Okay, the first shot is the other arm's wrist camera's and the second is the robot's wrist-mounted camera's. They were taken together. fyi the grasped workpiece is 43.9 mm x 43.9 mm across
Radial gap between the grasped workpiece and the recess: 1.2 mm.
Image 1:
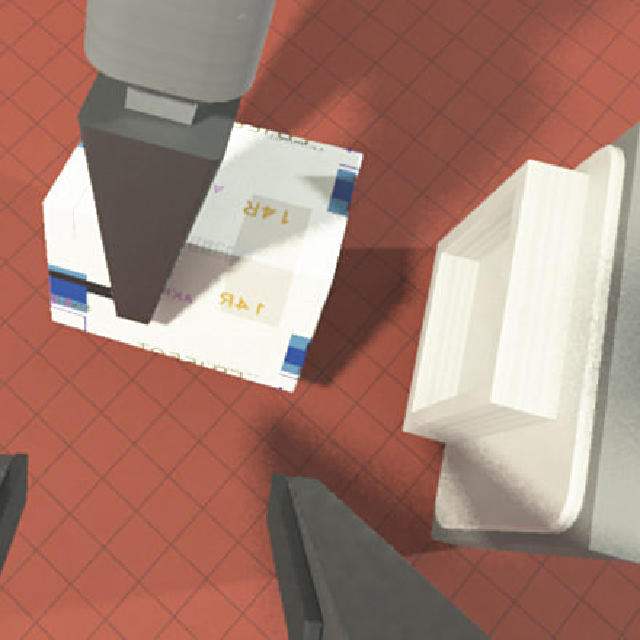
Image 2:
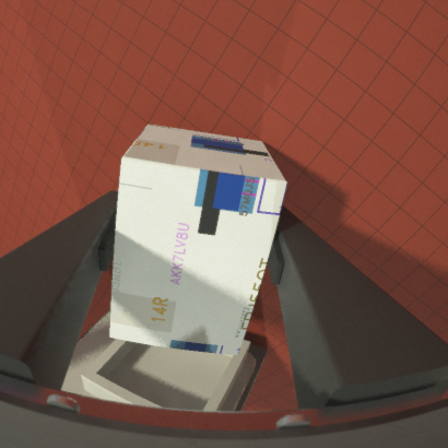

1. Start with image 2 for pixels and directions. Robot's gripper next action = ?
Tilt the grasped workpiece's tail end 5 degrees to the left and 4 degrees toward the viewer, pivoting on its tip. Turn it 23 degrees clockwise, as seen from its tail end. Move the grasped workpiece 1.8 mm to the left and 2.4 mm toward the viewer. Then slide it straight in.
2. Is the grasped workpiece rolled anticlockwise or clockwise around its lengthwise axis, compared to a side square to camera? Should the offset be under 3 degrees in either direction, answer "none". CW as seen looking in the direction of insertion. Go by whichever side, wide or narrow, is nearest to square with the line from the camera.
none
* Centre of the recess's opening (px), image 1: (459, 308)
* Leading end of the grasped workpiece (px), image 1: (327, 275)
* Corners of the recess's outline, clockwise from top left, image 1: (441, 252), (516, 186), (484, 384), (411, 412)
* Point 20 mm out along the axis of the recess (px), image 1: (379, 287)
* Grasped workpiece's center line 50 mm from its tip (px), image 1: (138, 223)
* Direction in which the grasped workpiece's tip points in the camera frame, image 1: [0.95, 0.27, -0.17]
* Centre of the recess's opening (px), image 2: (170, 361)
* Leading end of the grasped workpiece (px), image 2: (178, 309)
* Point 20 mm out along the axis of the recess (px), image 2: (172, 333)
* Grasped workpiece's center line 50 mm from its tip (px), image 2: (197, 194)
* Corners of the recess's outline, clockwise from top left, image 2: (151, 312), (238, 345), (196, 421), (95, 373)
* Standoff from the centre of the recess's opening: 32.5 mm
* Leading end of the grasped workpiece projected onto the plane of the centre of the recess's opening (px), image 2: (174, 357)
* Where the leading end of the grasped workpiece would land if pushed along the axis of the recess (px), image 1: (455, 309)
